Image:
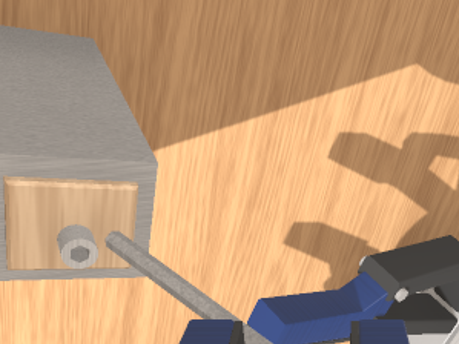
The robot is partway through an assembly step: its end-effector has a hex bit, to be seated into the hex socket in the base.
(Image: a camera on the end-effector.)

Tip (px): (111, 238)
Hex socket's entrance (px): (79, 254)
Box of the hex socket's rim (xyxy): [70, 245, 89, 262]
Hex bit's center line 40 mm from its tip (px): (238, 332)
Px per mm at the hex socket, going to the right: 4.4
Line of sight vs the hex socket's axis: 33.7 deg
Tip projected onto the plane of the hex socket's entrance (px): (108, 227)
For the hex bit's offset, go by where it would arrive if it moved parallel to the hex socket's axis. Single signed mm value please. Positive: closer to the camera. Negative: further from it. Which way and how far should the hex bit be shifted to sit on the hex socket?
-5
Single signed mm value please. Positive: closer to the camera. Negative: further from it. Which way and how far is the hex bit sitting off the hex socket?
5
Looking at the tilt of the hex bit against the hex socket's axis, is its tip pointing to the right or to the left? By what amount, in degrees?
Left, 27.3 deg
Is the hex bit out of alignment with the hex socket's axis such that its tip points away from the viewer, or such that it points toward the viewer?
Toward
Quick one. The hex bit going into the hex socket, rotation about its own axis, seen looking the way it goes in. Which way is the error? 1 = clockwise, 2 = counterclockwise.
2
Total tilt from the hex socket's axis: 29.8 deg
